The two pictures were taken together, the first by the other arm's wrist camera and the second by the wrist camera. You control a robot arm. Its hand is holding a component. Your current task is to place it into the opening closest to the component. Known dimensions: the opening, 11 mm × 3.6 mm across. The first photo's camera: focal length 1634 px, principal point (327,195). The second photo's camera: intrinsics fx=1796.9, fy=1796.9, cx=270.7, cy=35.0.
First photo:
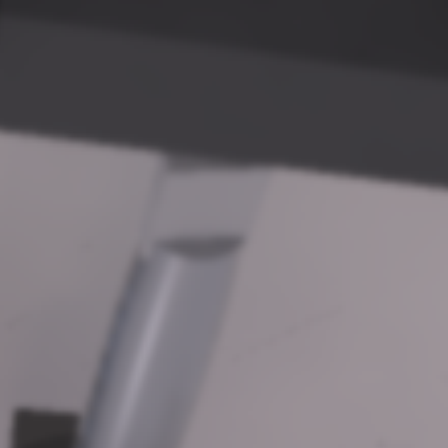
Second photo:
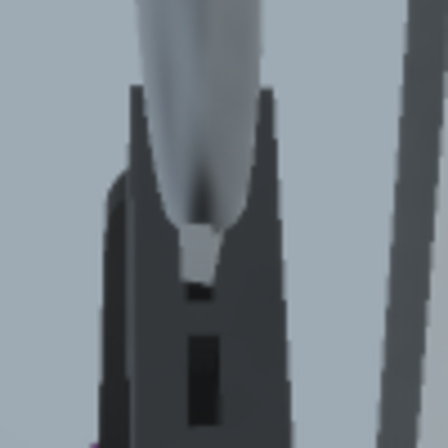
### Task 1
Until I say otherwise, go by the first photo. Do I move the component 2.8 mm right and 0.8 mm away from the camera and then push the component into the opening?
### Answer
No. Tilt the component's rear end 3.7° away from the camera, pivoting on its tip. Twist it 12.0° counterclockwise, as seen from its rear end. Then make that move, and guide it straight in.

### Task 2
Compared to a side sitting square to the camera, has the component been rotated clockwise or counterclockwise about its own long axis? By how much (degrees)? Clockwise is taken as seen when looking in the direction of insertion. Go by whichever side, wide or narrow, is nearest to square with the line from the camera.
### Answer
25.1° clockwise
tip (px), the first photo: (217,158)
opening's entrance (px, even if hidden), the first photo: (269,100)
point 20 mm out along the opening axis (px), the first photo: (226,219)
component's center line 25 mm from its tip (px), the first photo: (172,303)
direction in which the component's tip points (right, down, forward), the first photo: [0.25, -0.61, -0.75]
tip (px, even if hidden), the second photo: (206,241)
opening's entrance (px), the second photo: (201,259)
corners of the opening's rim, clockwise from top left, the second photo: (185,218), (215,218), (217,302), (186,302)
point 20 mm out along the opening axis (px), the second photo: (210,173)
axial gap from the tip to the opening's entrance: 9.8 mm
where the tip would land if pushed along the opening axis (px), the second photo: (201,281)
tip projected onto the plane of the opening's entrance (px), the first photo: (238,96)
